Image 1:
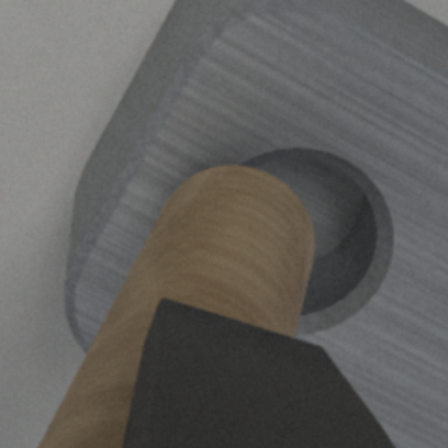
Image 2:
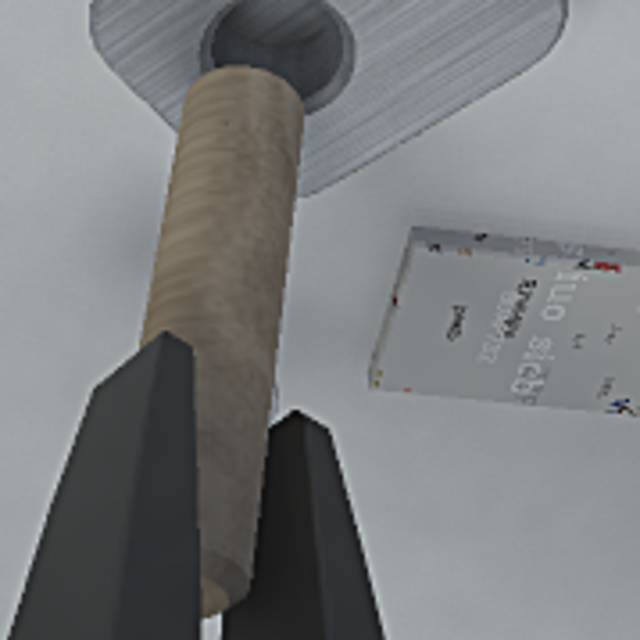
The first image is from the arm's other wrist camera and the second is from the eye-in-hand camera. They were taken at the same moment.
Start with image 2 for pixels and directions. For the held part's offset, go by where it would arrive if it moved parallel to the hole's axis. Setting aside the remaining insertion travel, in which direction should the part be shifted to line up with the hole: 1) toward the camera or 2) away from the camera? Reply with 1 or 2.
1
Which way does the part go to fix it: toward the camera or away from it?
Toward the camera, 4.5 mm.
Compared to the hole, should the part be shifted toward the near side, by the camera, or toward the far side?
Toward the near side, 4.5 mm.
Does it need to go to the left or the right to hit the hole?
right
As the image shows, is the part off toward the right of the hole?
No
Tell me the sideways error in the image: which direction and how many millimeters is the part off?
Left, 4.1 mm
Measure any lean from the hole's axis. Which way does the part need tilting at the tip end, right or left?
Left
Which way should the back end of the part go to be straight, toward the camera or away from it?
Toward the camera, by 8°.
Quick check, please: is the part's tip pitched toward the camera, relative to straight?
Yes
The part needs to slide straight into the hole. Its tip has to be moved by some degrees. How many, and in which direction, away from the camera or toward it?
8 degrees, away from the camera.
